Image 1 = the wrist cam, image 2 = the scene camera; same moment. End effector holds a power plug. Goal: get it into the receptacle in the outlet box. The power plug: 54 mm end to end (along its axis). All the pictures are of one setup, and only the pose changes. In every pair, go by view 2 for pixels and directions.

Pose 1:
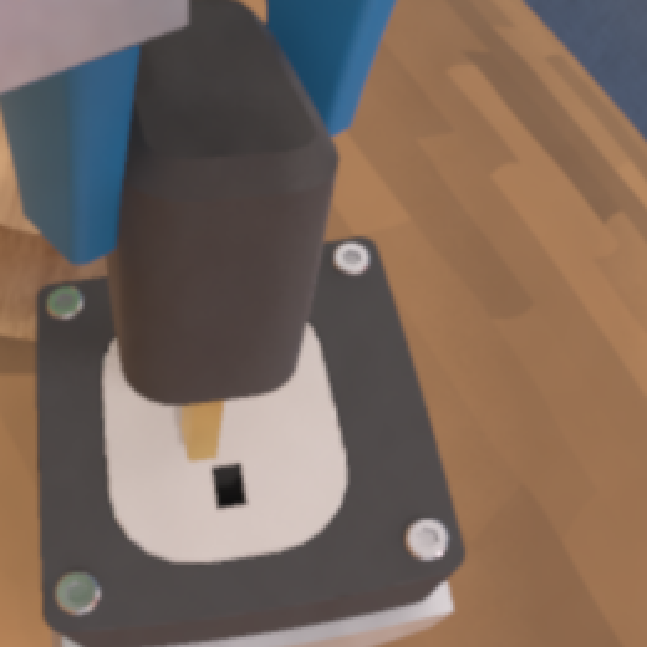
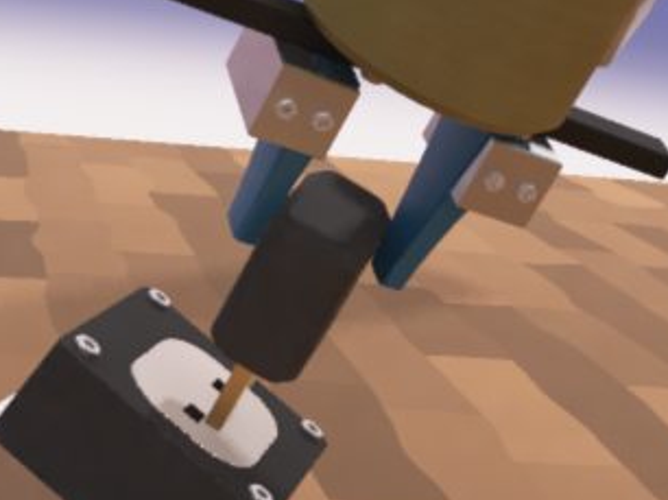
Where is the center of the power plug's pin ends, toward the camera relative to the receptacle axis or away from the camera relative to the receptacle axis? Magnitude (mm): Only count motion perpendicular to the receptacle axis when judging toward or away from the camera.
Toward, 5 mm
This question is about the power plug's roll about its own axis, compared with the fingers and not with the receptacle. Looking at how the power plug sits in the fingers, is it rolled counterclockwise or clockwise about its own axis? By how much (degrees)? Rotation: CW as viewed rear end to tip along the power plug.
Clockwise, 30 deg
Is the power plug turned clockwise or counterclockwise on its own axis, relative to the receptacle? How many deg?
Counterclockwise, 3 deg
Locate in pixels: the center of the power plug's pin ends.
(231, 400)

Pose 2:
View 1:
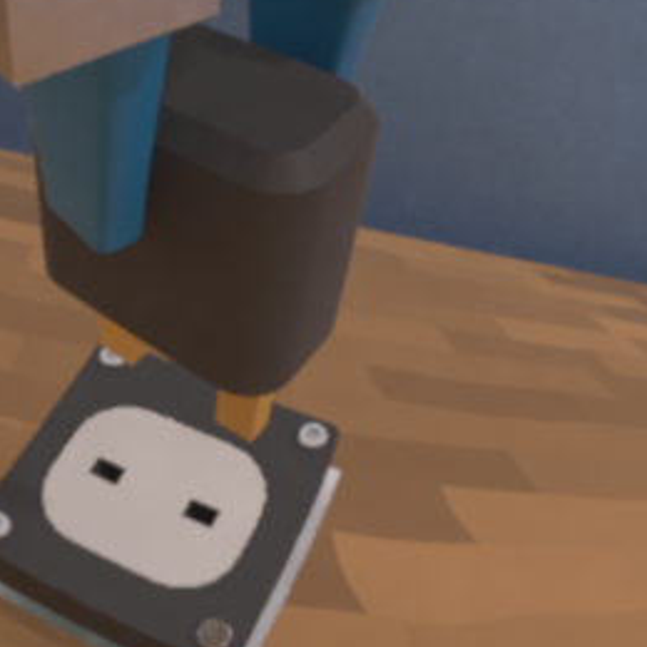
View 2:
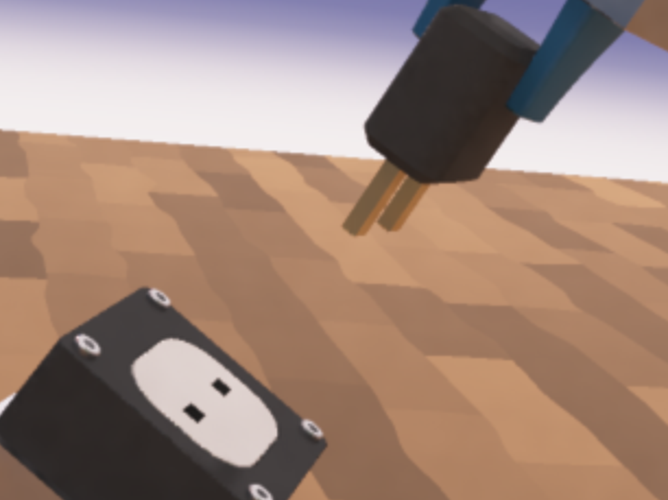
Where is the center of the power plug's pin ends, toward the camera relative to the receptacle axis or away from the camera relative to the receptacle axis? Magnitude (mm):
Away, 8 mm
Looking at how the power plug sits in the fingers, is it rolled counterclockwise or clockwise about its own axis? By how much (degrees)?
Counterclockwise, 12 deg
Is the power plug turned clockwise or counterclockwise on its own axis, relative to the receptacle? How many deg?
Clockwise, 12 deg
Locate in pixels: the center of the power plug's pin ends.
(370, 229)

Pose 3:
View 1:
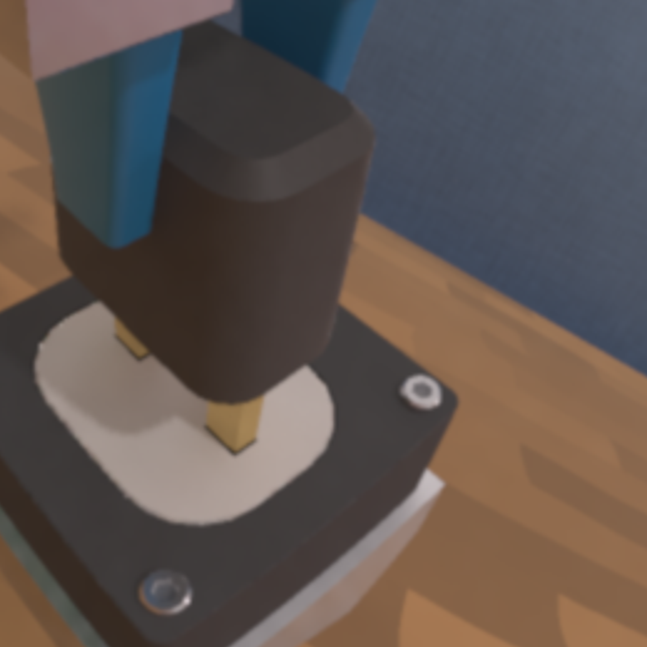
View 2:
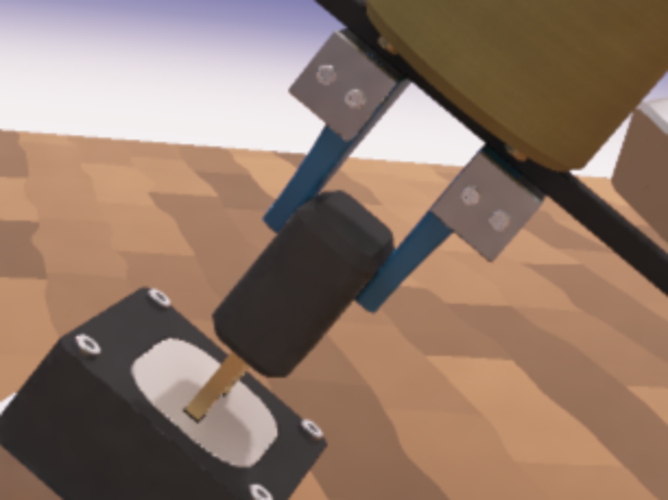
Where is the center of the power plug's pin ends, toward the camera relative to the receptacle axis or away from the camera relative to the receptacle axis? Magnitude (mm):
0 mm
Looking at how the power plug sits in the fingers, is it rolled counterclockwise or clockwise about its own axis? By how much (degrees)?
0 deg
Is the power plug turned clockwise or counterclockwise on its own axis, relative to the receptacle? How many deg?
0 deg
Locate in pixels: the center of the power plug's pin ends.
(208, 399)

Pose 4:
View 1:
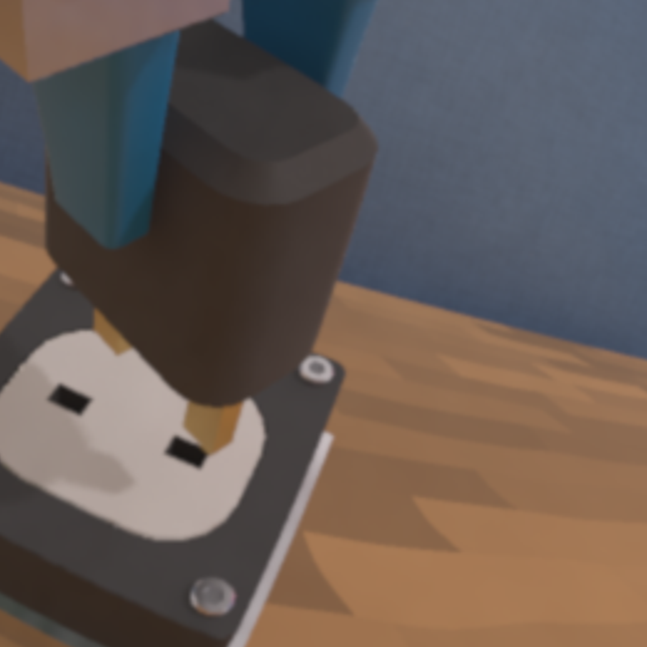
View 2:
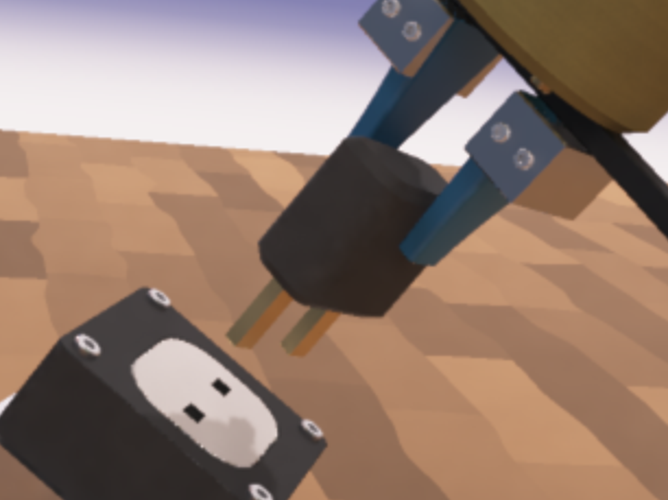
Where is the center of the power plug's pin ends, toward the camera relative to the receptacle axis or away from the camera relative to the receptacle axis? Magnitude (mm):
Away, 5 mm
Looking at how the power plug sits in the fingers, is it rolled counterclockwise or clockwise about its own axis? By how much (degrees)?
0 deg
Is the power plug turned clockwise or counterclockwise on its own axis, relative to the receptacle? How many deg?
Clockwise, 27 deg
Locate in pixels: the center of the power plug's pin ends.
(264, 347)

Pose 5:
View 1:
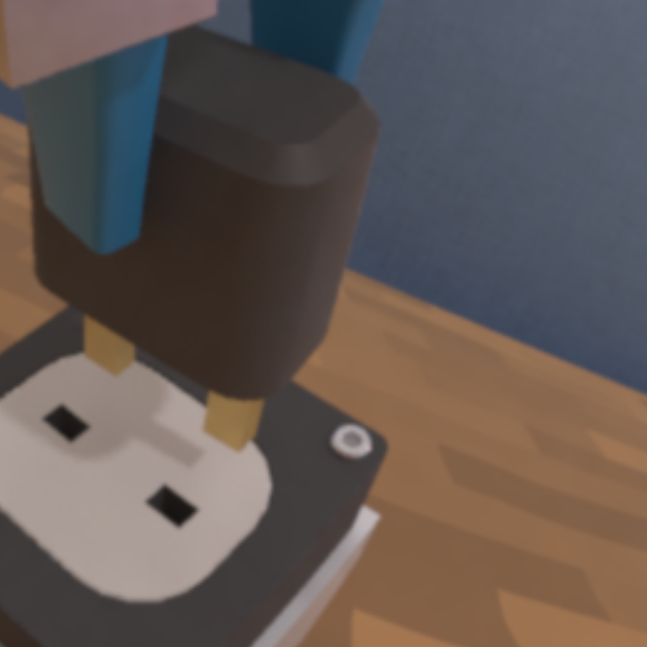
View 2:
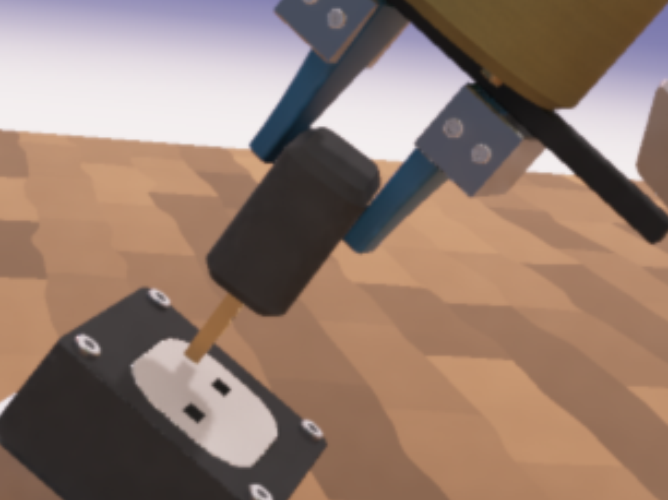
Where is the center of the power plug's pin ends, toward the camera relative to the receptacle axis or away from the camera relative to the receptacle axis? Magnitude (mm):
Away, 2 mm
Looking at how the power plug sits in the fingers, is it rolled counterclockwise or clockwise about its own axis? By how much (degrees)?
Counterclockwise, 14 deg
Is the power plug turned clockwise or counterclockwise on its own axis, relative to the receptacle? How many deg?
Counterclockwise, 4 deg
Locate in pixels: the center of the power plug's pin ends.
(203, 342)

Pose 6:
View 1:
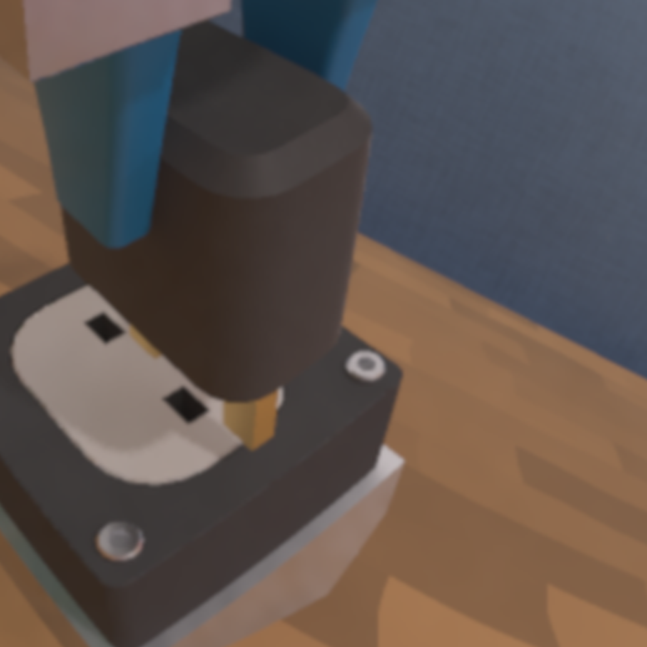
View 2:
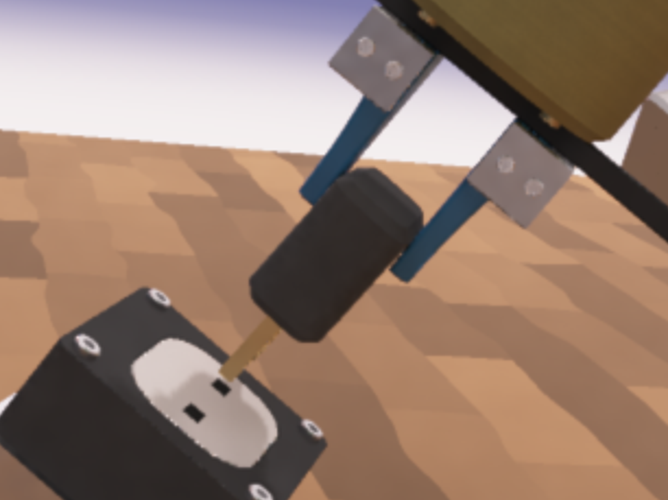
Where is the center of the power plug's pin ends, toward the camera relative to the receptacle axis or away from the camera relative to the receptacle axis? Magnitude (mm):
Away, 13 mm
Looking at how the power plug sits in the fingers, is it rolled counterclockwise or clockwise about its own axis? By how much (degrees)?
0 deg
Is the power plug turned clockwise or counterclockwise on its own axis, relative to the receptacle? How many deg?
0 deg
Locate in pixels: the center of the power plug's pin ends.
(238, 364)
